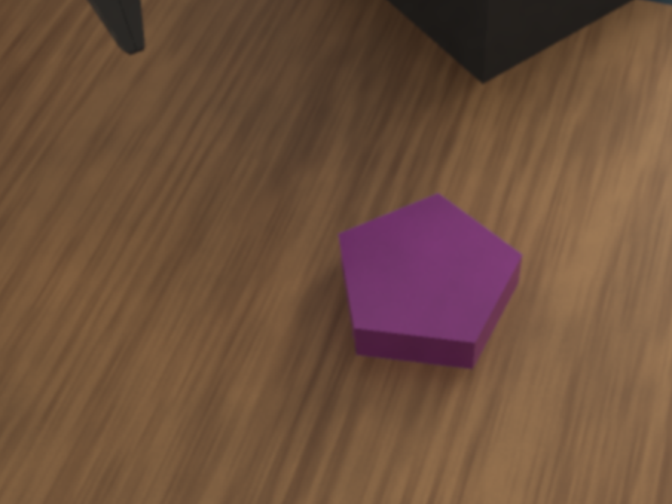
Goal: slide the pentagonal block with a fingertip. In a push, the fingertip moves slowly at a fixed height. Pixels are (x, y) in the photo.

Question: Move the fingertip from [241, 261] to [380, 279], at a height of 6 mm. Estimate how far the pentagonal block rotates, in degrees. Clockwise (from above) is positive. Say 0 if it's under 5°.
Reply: 0
